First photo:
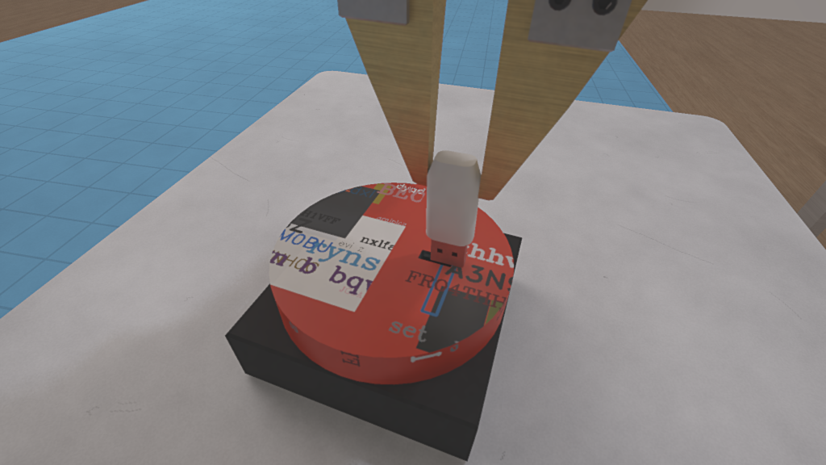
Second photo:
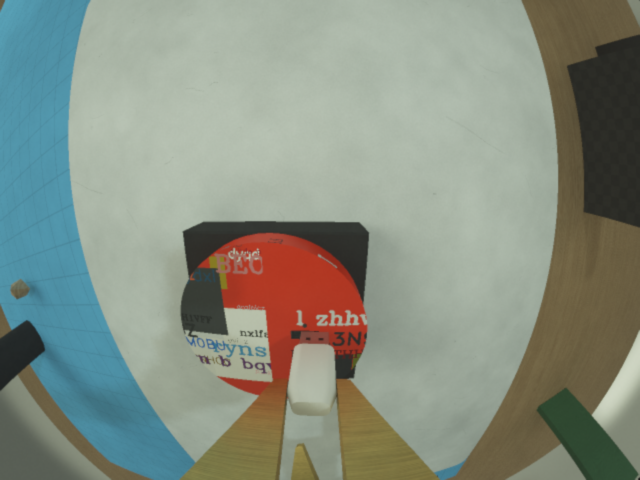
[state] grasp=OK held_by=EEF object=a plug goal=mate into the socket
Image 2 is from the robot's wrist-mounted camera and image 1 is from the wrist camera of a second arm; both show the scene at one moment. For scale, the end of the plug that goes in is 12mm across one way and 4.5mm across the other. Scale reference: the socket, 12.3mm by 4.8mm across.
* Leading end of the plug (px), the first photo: (448,260)
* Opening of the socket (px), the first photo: (436,258)
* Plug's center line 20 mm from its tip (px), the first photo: (451,215)
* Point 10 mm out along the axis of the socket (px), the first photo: (437,237)
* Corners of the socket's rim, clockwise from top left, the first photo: (422,249), (454,258), (450,267), (417,258)
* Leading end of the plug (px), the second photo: (314,335)
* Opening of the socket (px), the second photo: (304,335)
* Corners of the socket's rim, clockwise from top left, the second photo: (290,330), (318,330), (318,339), (290,339)
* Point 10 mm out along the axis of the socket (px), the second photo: (303,349)
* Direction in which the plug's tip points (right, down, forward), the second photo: [0.03, -0.24, 0.97]
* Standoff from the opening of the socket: 0.5 mm
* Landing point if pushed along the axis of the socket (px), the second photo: (314,334)
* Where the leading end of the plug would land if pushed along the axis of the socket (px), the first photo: (448,261)

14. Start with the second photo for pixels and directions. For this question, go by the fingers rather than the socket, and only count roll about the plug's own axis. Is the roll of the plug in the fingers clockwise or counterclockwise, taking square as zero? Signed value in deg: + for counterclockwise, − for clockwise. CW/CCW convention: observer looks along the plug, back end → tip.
0

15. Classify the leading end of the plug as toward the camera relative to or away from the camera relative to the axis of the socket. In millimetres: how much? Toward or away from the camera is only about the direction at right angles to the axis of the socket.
0.3 mm toward

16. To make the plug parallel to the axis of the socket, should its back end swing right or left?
Right
